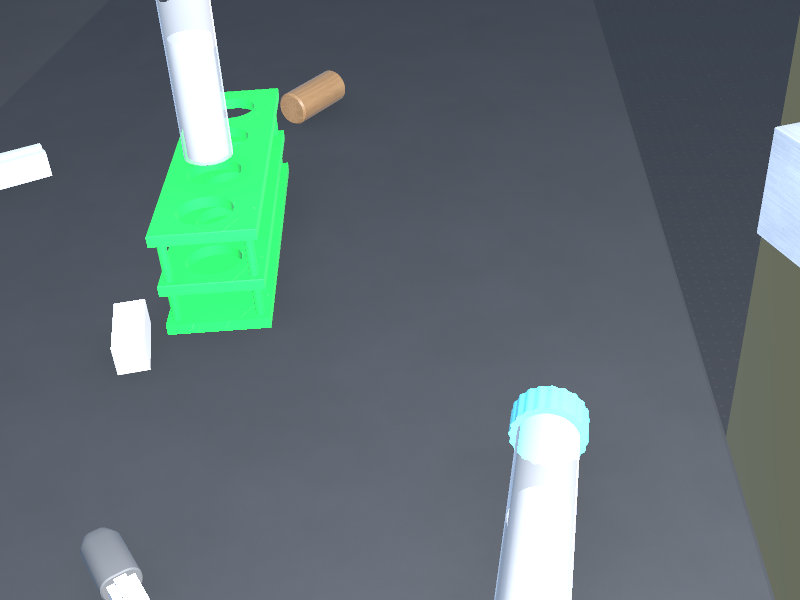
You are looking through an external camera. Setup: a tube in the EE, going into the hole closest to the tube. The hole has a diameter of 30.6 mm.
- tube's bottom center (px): [209, 156]
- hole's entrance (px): [214, 171]
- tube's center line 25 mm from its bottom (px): [202, 114]
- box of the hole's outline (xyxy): [187, 159, 241, 184]
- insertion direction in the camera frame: [0.06, 0.83, 0.56]
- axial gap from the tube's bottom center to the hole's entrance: 9.7 mm
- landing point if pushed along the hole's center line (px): [211, 172]
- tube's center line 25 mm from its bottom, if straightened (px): [201, 114]
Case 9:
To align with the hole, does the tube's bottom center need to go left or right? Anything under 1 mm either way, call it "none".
right
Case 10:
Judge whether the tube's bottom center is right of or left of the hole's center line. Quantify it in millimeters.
1.4 mm left
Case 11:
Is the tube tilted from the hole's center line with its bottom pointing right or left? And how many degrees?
1° left
